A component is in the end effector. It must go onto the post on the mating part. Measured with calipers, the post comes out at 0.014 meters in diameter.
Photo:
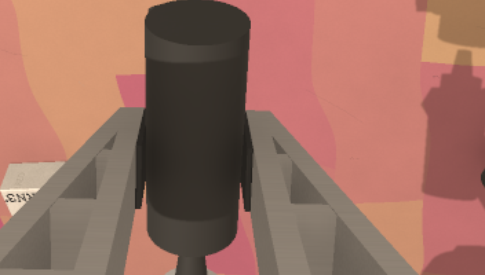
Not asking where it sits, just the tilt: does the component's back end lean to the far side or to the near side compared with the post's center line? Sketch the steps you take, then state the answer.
If it were straight, the component would be seen about 53° from end-on
It's seen about 50° from end-on
Its back end leans 53 - 50 = 3° to the near side, so its leading end points to the far side
So: near side
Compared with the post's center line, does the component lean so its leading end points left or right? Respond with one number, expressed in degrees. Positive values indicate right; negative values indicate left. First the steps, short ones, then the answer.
Leading end at (192, 227)
30 mm back along its center line: (195, 88)
If it were straight, that would be at (195, 83)
The difference has a component of 0.7 px right
At about 5.98 px/mm, that's 0.7 / 5.98 = 0.1 mm
Its back end leans asin(0.1 / 30) = 0° that way
So: 0
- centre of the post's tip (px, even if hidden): (192, 241)
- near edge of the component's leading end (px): (191, 258)
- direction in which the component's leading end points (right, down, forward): [-0.03, 0.85, 0.53]
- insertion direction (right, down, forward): [-0.03, 0.88, 0.48]
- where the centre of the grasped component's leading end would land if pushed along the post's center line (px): (191, 241)
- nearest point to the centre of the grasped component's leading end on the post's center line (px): (192, 227)
